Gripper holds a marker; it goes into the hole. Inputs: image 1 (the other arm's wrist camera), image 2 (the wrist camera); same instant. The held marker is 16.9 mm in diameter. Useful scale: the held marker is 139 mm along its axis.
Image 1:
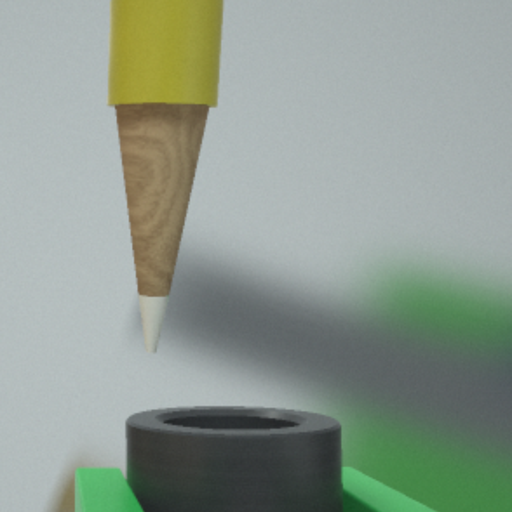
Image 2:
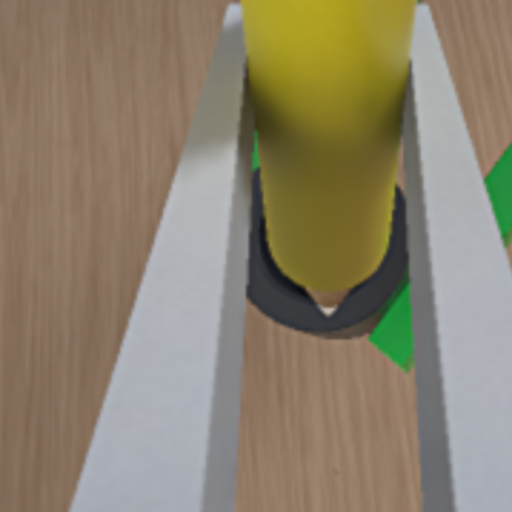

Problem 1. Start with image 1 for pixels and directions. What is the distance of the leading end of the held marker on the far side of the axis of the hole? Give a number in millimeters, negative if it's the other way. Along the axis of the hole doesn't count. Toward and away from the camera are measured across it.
+5.5

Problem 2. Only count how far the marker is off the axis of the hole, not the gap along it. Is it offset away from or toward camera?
Away

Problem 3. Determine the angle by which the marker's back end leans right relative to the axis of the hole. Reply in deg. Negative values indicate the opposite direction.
+4

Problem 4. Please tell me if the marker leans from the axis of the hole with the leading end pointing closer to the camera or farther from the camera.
farther

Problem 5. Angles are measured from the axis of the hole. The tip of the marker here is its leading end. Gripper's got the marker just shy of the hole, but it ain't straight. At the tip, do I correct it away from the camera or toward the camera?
Toward
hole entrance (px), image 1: (229, 418)
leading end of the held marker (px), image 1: (151, 351)
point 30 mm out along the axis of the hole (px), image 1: (225, 226)
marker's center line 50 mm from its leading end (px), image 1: (165, 35)
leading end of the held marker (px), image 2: (328, 309)
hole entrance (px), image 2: (318, 234)
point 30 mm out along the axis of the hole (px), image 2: (288, 211)
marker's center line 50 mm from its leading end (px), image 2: (328, 204)
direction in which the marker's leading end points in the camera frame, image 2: [0.00, 0.53, 0.85]
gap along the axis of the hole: 10.2 mm
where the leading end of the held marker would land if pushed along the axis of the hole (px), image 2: (337, 313)
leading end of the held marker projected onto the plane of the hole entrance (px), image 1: (152, 413)

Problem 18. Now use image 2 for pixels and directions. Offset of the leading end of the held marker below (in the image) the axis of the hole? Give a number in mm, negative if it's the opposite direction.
+13.0

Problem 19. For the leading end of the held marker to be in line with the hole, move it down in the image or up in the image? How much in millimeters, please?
up, 13.0 mm
